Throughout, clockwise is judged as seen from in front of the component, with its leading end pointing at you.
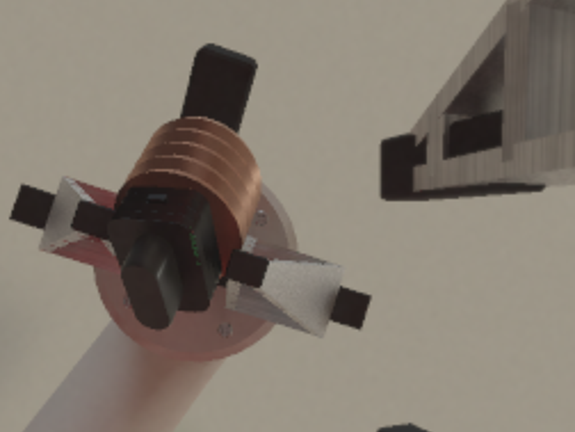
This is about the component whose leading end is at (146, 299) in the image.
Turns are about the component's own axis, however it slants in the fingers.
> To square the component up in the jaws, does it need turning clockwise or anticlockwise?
clockwise
